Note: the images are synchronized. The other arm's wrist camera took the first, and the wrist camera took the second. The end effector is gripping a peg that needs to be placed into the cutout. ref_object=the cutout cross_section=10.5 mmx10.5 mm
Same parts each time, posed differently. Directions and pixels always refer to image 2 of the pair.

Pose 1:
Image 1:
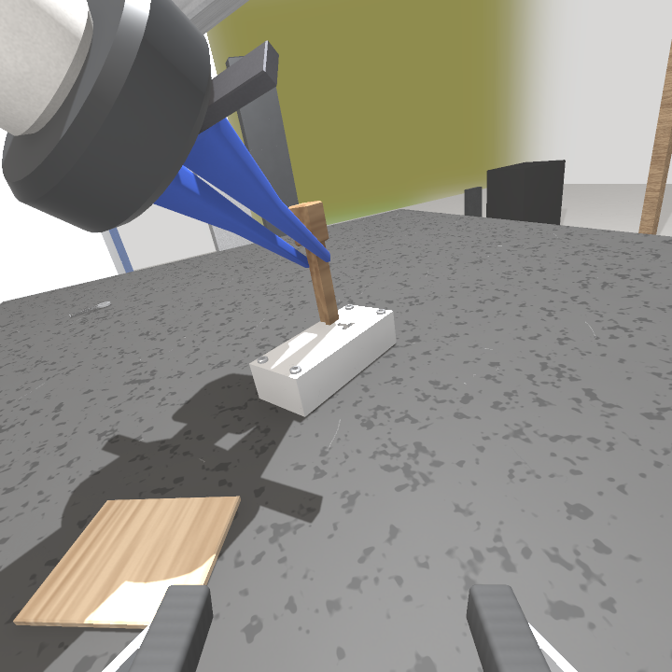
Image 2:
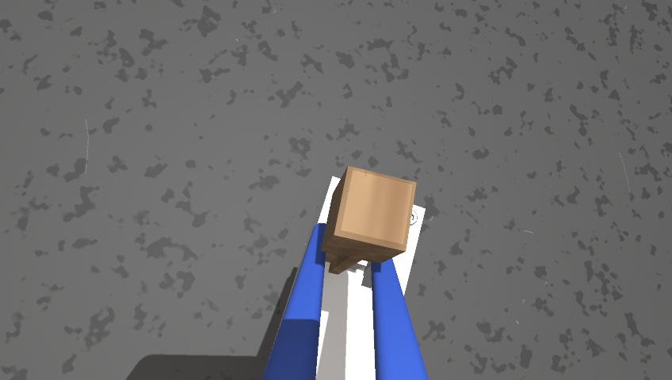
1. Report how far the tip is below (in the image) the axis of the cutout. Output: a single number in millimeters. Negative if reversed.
-4

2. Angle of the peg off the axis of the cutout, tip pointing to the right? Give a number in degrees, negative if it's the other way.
2

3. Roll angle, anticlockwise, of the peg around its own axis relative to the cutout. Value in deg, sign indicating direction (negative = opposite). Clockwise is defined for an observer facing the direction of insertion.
5
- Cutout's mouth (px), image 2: [361, 269]
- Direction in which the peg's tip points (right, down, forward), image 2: [-0.17, 0.26, 0.95]

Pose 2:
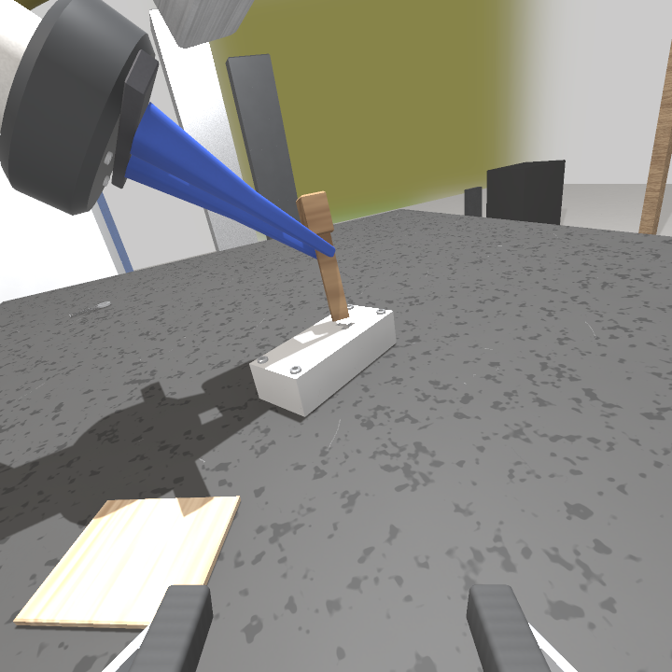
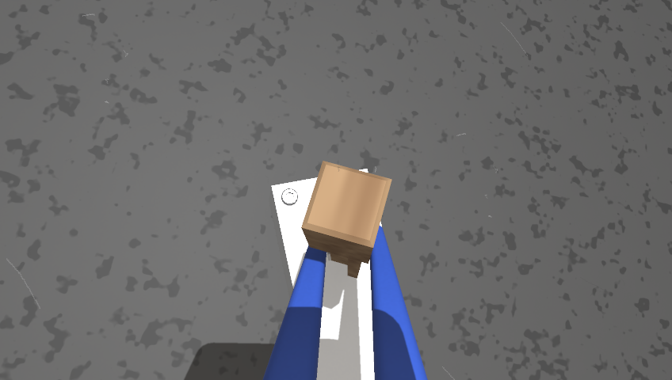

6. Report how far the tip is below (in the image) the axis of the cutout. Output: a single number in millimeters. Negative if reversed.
3

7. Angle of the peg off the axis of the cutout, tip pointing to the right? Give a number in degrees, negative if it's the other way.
12

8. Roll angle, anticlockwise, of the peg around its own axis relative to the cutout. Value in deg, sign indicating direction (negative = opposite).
-30
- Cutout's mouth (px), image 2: [341, 252]
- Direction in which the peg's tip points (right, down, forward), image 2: [0.01, 0.29, 0.96]

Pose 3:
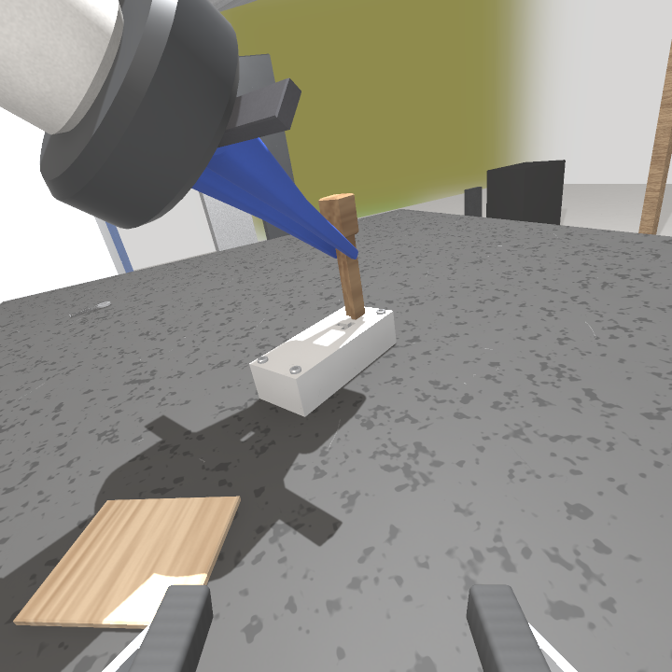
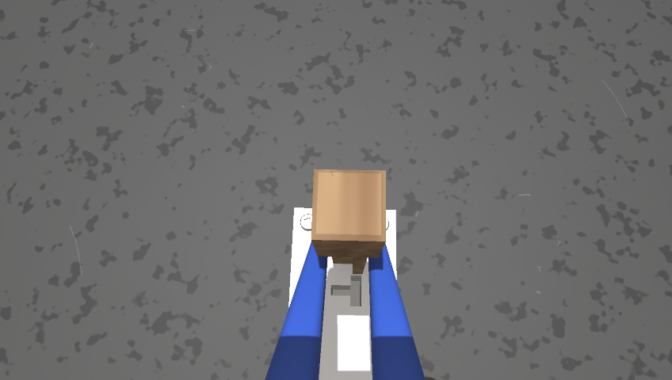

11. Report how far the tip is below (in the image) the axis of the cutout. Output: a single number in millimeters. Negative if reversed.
-11

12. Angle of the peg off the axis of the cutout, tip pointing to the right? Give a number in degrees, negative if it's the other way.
0

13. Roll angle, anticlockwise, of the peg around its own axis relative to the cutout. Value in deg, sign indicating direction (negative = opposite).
0
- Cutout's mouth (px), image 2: [346, 290]
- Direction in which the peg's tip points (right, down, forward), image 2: [0.01, 0.28, 0.96]
